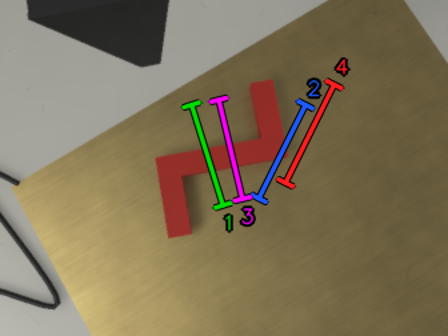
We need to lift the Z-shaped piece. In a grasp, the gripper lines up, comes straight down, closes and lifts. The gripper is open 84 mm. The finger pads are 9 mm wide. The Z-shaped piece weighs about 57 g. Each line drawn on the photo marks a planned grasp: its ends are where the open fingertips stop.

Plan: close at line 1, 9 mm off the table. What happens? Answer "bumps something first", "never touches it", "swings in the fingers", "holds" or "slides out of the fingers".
holds
